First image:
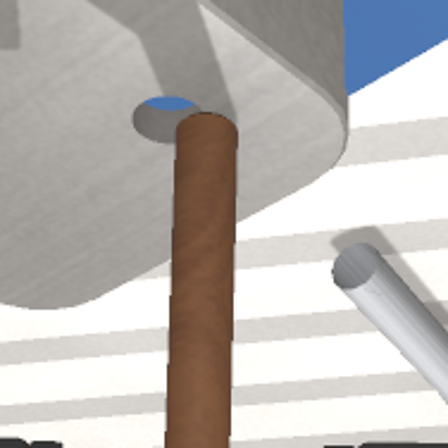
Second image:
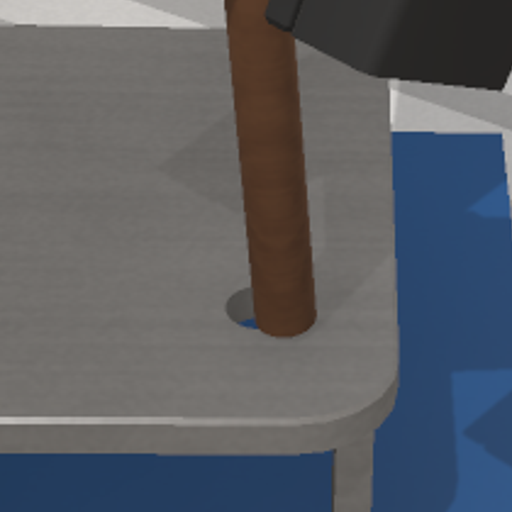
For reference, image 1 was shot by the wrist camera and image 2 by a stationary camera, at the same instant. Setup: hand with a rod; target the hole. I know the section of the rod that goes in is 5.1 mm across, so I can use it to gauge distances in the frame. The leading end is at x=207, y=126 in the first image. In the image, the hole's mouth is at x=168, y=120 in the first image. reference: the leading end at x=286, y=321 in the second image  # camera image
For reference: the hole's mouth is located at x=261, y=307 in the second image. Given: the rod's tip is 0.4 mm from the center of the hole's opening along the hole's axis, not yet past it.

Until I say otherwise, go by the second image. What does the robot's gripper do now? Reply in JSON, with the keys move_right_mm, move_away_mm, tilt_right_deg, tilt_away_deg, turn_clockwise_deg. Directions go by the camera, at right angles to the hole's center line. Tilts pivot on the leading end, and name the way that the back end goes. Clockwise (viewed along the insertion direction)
{"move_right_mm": -2.0, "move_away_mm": 2.4, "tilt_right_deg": 5, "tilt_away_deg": 4, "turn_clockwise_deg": 0}
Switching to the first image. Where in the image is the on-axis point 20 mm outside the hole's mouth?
x=162, y=340
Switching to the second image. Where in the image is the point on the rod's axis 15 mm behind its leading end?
x=273, y=175
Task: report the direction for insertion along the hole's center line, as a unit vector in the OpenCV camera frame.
[-0.06, 0.87, 0.49]
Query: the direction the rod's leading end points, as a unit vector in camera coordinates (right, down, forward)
[0.02, 0.84, 0.55]
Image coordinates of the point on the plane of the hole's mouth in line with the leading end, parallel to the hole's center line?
x=286, y=324
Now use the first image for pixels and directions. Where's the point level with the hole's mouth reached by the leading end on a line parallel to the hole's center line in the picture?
x=207, y=123
